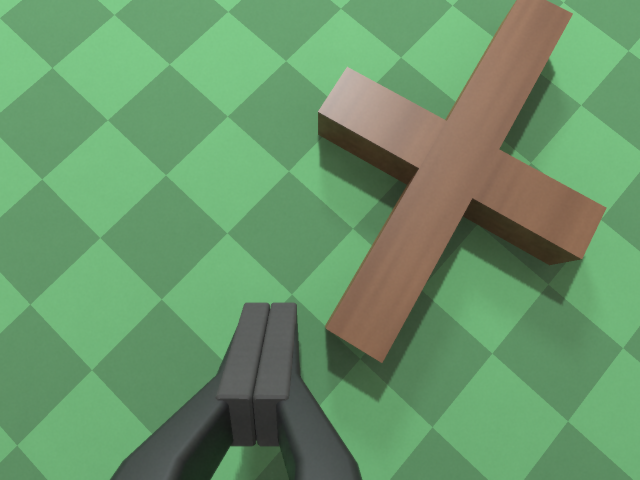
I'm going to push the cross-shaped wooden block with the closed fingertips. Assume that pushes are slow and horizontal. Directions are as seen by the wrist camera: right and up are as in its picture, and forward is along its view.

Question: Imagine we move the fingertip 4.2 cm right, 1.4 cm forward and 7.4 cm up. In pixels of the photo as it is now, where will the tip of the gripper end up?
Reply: [415, 69]

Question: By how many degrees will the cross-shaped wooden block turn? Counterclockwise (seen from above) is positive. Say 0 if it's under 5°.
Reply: -34

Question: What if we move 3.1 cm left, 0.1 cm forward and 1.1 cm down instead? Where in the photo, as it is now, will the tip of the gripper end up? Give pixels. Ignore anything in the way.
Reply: [159, 364]
